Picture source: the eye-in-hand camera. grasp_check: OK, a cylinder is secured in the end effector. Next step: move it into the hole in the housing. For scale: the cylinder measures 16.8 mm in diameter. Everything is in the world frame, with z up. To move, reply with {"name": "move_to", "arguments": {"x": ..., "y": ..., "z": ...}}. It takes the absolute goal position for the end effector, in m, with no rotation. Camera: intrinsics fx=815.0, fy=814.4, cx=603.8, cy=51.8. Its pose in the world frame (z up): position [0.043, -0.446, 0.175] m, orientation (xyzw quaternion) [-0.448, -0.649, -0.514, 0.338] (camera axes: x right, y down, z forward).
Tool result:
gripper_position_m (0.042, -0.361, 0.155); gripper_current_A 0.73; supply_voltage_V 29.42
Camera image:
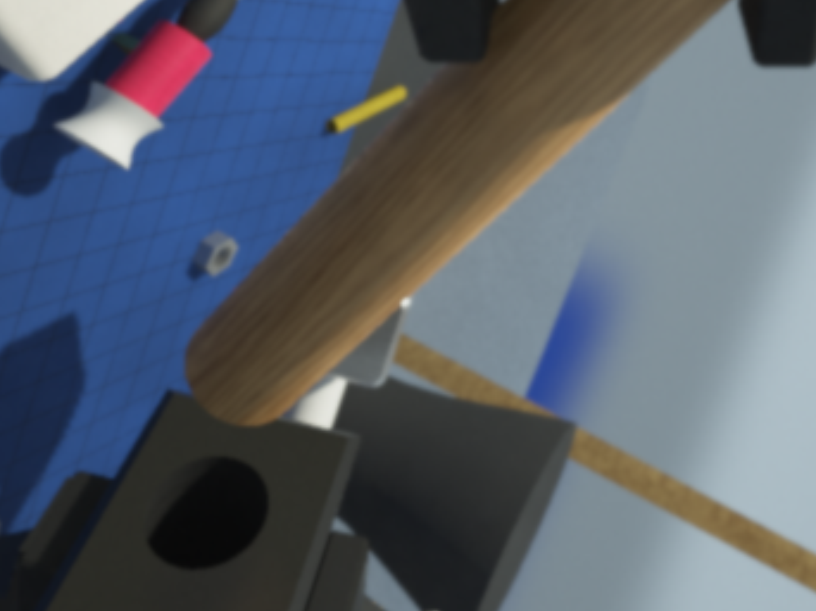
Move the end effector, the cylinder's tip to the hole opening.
{"name": "move_to", "arguments": {"x": 0.069, "y": -0.352, "z": 0.153}}
